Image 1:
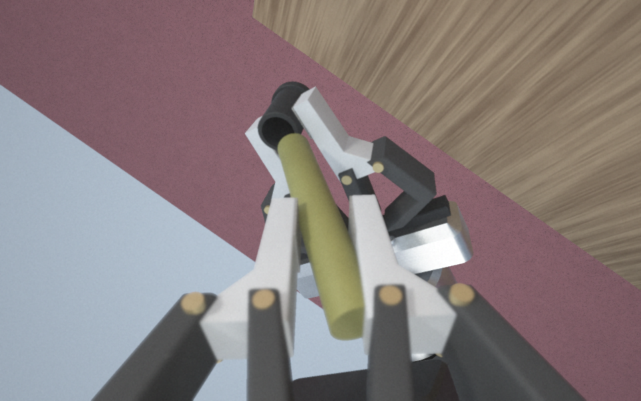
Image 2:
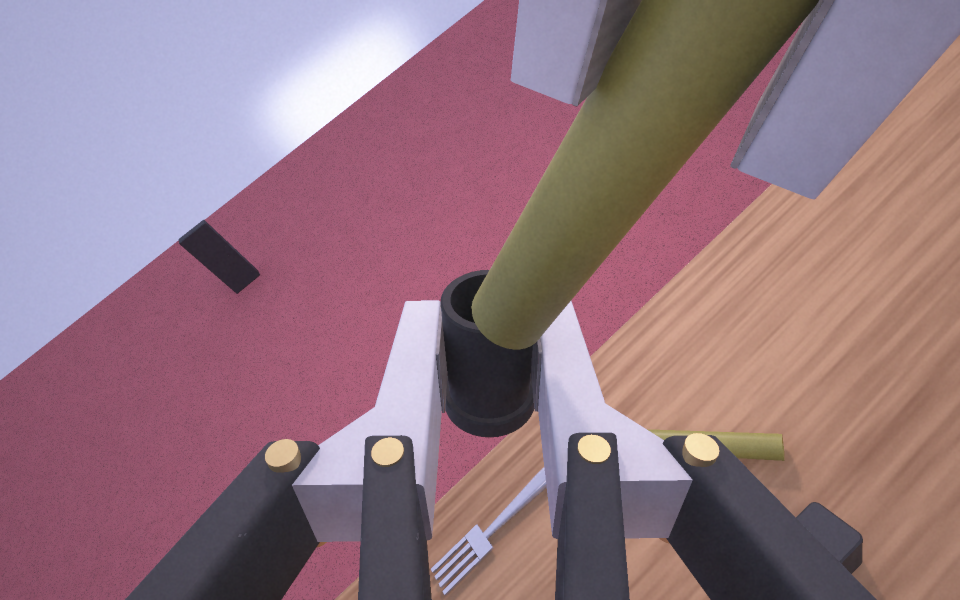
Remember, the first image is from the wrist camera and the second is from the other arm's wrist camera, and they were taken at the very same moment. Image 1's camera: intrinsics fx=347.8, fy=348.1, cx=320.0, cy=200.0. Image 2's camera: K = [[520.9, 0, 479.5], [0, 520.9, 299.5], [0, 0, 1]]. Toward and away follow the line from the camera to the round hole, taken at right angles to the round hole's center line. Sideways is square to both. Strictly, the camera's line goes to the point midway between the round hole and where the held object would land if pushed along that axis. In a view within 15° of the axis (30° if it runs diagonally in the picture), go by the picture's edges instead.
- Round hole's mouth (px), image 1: [278, 132]
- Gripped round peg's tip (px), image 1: [293, 148]
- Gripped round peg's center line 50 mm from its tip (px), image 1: [323, 229]
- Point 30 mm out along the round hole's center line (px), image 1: [255, 173]
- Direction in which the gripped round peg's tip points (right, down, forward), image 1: [-0.24, -0.61, 0.76]
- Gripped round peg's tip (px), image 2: [508, 315]
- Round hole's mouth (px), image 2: [487, 298]
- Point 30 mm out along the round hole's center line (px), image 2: [485, 147]
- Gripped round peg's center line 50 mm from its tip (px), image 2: [692, 47]
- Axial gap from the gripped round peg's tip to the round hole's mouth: 3 mm
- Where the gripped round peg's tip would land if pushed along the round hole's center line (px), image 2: [508, 327]
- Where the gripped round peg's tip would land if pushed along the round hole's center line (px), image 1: [295, 144]
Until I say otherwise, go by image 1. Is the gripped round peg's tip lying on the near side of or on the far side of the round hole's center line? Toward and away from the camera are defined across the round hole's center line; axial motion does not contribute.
Far side
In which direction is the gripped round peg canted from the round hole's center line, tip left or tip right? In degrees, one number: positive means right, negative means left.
-21
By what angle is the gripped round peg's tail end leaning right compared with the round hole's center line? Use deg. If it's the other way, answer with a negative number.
21
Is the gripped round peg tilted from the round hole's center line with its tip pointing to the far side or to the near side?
Far side
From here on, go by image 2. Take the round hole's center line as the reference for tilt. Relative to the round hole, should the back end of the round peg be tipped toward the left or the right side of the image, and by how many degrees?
Toward the left side, 20 degrees
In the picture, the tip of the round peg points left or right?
left
